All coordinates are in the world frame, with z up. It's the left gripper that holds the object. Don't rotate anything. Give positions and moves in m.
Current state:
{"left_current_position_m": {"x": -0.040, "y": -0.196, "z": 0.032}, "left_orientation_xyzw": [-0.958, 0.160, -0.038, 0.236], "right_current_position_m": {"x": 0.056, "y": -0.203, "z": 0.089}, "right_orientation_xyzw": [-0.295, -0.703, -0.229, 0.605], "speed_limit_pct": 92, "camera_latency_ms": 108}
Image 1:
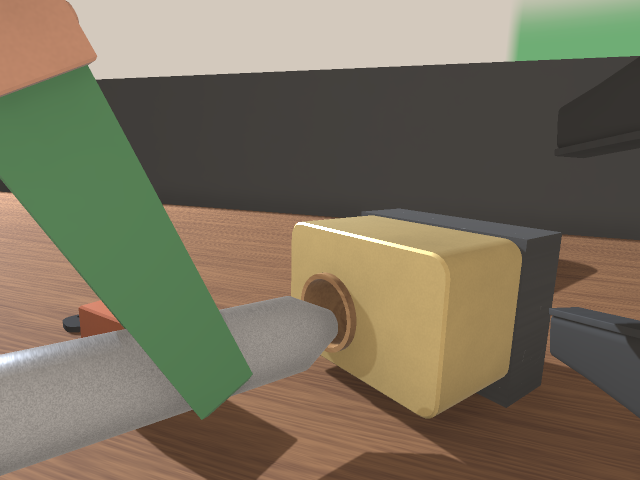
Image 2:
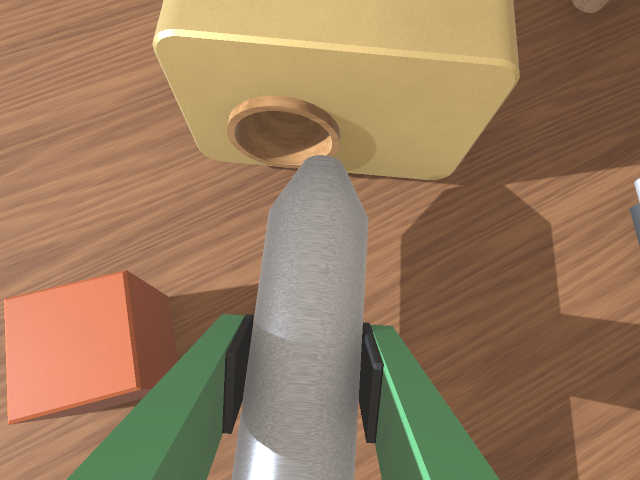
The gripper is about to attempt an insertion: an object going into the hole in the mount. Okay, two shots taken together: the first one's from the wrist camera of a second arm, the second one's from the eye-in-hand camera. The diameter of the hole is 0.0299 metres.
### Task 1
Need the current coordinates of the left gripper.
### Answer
{"x": -0.040, "y": -0.196, "z": 0.032}
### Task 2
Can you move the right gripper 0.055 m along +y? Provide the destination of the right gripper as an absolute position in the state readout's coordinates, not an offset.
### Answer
{"x": 0.056, "y": -0.148, "z": 0.089}
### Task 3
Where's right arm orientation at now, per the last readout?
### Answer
[-0.295, -0.703, -0.229, 0.605]
